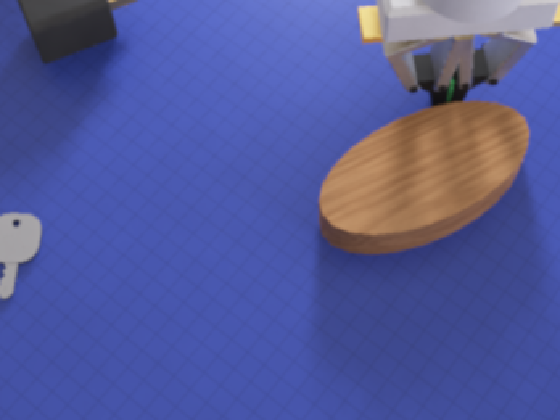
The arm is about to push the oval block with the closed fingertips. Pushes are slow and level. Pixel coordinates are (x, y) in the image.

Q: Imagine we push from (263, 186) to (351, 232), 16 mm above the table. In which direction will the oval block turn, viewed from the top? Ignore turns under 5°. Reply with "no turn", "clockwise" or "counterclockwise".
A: counterclockwise
